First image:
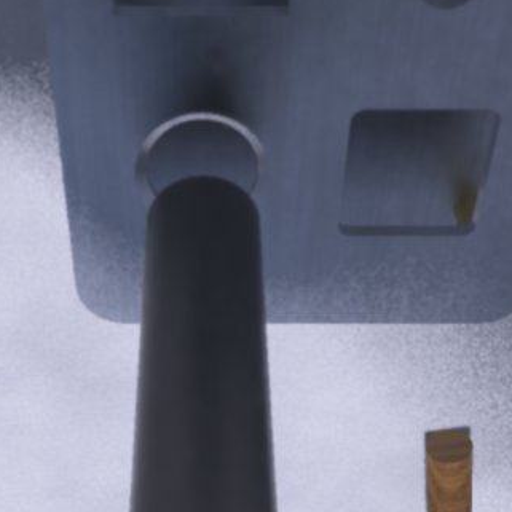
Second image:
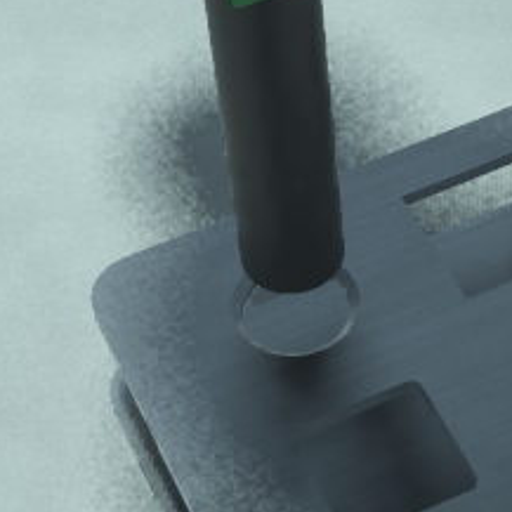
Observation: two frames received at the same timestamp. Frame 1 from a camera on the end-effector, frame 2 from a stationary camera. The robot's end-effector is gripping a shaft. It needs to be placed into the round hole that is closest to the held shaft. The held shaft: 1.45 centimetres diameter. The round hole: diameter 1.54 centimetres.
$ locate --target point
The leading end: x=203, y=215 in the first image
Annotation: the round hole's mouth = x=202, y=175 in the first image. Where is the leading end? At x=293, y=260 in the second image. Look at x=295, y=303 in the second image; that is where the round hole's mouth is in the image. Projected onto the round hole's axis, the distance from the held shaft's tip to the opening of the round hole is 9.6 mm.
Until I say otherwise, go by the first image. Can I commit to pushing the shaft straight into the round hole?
Yes. It's lined up and straight, so slide it straight in.
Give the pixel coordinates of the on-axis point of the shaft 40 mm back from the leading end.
x=203, y=444
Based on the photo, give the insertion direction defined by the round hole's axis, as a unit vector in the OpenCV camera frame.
[0.00, -0.75, 0.66]
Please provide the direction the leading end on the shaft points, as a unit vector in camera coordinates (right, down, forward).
[0.00, -0.76, 0.65]
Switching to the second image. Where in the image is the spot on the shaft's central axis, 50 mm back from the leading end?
x=264, y=11
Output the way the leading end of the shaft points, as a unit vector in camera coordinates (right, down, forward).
[0.05, 0.71, 0.70]
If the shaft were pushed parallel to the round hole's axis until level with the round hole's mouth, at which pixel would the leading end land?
x=297, y=303
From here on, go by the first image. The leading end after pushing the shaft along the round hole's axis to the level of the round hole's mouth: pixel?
x=203, y=173
